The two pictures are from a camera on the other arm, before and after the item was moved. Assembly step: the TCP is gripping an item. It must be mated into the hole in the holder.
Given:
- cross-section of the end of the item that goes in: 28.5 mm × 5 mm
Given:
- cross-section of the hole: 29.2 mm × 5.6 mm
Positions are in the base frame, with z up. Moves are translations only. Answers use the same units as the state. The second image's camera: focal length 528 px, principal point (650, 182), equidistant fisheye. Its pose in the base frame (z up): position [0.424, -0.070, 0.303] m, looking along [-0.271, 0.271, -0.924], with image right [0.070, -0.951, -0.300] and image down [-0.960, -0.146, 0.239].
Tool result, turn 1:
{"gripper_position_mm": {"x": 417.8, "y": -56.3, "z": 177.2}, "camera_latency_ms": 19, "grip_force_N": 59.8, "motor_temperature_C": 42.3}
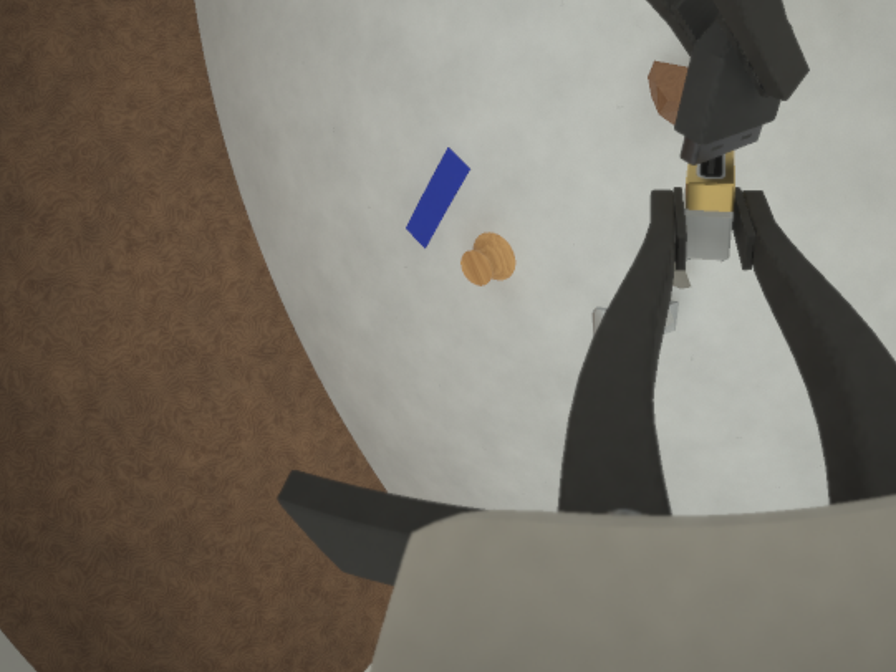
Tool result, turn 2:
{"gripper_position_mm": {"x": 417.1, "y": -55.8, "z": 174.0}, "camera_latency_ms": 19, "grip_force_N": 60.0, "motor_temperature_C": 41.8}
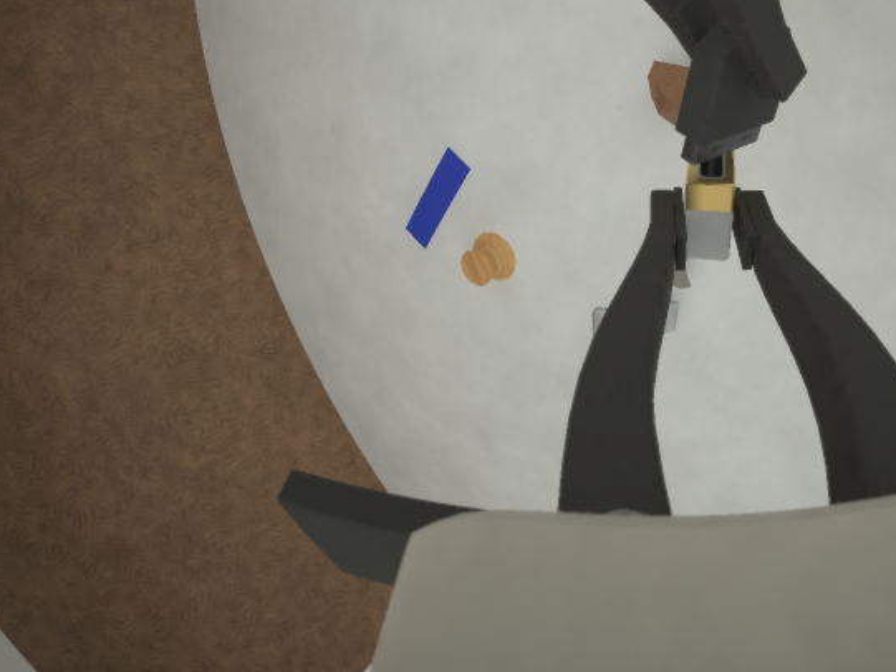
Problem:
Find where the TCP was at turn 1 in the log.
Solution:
{"x": 417.8, "y": -56.3, "z": 177.2}
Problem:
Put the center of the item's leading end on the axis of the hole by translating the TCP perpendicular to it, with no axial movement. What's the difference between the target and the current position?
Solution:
{"x": 0.7, "y": 3.0, "z": -2.7}
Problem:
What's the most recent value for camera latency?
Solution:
19 ms
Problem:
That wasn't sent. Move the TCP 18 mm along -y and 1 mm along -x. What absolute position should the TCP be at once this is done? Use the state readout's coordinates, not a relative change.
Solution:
{"x": 416.1, "y": -73.8, "z": 174.0}
